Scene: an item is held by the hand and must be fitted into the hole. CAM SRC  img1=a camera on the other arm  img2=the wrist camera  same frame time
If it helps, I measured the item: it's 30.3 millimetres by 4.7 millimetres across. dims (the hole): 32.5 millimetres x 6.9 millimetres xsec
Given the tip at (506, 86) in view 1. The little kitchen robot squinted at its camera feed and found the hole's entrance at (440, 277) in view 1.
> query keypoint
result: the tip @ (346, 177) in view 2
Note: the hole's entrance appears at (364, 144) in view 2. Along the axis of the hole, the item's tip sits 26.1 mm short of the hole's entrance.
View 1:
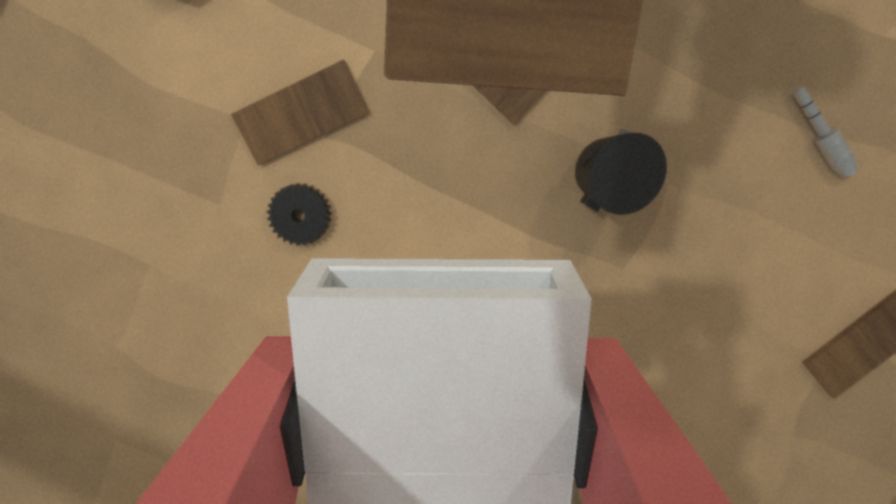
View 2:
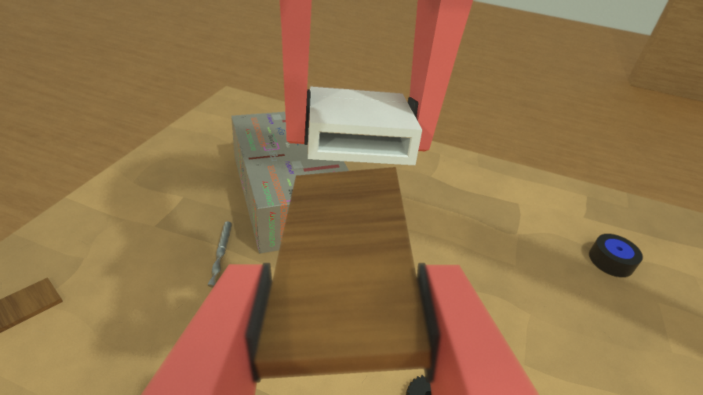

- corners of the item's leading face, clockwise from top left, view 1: (383, 76), (609, 92), (625, 96), (387, 79)
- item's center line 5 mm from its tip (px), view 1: (511, 44)
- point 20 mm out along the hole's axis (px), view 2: (370, 170)
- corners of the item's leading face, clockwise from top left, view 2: (295, 175), (395, 166), (396, 180), (298, 188)
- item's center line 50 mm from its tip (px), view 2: (344, 291)
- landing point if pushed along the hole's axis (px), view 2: (341, 142)
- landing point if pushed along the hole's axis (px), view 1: (498, 278)

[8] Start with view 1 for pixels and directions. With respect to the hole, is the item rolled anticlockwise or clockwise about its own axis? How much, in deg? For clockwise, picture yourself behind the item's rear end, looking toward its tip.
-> anticlockwise, 11 degrees

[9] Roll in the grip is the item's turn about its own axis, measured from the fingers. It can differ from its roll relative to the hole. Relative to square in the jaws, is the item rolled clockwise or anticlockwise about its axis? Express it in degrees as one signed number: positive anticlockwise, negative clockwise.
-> 6

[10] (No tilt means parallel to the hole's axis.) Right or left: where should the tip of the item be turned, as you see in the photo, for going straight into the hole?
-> right

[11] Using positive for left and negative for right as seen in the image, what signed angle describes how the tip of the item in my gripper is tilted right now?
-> 4°

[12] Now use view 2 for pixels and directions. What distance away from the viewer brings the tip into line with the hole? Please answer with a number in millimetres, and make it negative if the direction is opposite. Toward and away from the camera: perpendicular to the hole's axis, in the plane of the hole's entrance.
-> 2.6

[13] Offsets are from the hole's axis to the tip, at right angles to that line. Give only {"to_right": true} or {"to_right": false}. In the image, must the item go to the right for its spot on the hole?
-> {"to_right": true}
